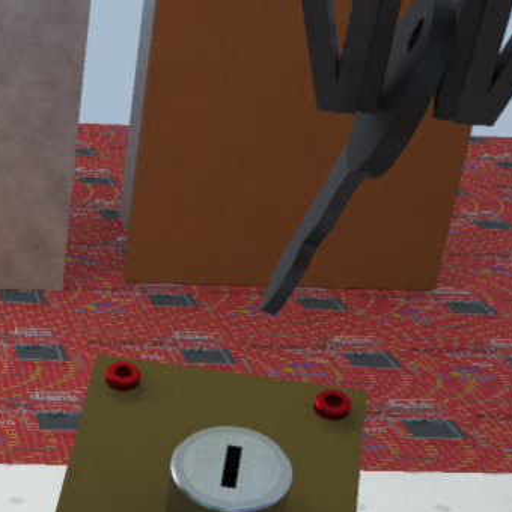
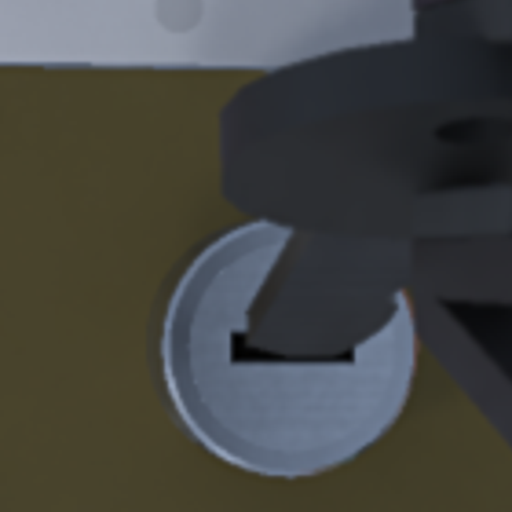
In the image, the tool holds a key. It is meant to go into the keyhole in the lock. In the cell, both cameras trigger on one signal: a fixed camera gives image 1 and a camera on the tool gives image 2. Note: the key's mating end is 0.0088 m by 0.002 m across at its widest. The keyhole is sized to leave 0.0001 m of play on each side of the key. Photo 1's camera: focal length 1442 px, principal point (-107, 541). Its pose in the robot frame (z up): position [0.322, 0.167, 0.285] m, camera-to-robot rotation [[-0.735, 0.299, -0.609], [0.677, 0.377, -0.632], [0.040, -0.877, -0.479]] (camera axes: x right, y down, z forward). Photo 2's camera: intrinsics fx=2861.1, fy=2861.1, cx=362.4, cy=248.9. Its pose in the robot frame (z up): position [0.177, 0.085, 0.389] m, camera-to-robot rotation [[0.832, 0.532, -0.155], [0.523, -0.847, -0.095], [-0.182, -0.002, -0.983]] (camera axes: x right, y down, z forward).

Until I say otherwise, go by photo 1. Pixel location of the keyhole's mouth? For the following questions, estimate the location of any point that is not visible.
(231, 466)

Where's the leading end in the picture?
(268, 307)

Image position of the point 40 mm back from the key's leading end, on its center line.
(409, 69)

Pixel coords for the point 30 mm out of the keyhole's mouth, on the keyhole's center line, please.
(256, 317)

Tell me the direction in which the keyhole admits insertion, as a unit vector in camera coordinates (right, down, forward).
[0.06, 0.65, 0.76]

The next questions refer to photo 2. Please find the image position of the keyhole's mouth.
(292, 347)

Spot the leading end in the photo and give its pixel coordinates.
(310, 340)

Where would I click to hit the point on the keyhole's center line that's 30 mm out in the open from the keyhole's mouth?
(377, 363)

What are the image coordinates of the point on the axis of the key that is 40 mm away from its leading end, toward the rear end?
(455, 128)

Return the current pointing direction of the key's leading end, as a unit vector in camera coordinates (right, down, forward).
[-0.19, 0.28, 0.94]

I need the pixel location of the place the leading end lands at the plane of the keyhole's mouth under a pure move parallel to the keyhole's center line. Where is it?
(237, 327)

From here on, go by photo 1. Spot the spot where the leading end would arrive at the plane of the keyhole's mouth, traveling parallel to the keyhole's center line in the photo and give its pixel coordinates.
(243, 450)

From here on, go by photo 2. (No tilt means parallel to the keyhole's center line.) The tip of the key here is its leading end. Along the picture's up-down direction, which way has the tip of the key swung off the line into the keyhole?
Downward

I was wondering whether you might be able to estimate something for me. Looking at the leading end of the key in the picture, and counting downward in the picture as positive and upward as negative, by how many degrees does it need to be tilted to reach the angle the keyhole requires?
-16°

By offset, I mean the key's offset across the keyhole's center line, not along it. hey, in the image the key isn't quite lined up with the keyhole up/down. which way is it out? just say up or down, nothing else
up

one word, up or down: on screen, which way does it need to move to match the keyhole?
down
